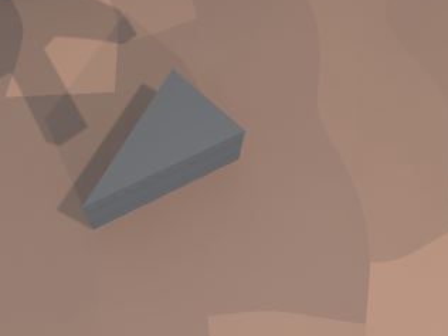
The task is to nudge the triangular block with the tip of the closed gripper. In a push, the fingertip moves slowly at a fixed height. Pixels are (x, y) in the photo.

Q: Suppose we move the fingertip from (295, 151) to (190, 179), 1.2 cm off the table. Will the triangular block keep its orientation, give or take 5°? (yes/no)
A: yes
